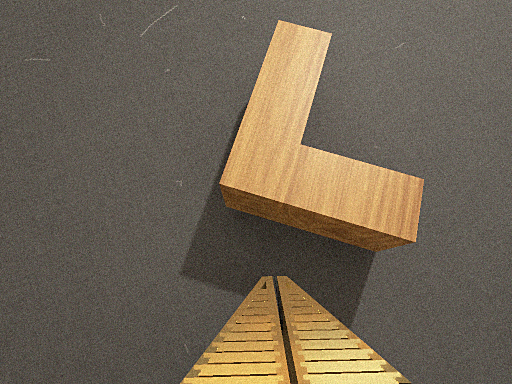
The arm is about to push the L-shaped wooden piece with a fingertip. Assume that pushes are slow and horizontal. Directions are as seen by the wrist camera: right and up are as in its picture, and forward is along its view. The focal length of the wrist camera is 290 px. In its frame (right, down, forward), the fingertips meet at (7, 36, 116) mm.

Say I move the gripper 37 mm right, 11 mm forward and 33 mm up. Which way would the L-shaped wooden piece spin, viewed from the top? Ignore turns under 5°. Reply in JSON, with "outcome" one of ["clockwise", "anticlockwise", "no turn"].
{"outcome": "anticlockwise"}
